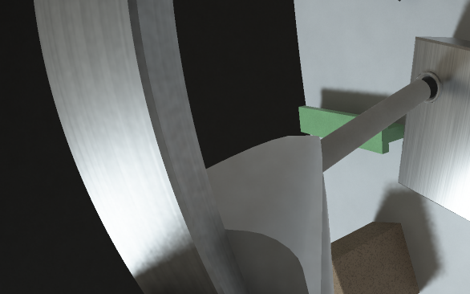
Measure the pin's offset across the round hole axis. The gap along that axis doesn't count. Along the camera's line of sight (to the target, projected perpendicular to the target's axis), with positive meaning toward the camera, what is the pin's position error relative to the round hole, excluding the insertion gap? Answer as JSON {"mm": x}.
{"mm": 4.9}
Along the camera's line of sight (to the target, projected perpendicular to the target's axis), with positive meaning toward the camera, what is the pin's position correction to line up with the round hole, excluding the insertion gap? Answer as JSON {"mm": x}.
{"mm": -4.9}
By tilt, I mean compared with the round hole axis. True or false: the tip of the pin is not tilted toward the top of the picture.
False
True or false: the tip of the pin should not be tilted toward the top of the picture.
True
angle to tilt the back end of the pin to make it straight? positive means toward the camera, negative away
+4°
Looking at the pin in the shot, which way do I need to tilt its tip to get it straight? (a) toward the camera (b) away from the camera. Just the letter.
b
